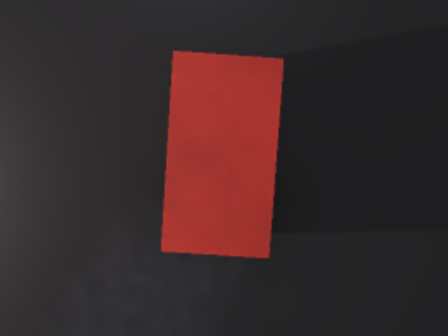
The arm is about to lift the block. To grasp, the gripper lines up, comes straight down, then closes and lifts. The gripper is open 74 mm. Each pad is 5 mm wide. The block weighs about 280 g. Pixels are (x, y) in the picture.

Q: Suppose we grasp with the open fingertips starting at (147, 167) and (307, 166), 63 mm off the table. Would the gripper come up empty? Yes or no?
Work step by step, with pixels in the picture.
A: Way in: clear.
The fingers overlap it by 7 mm from their tips.
Width at the pads: 49 mm
Once gripped, the pads press on it head-on.
Weight: about 280 g
Center of mass: (220, 155), 5 mm horizontally from the middle of where it's gripped
The pads can hold that.
Answer: No
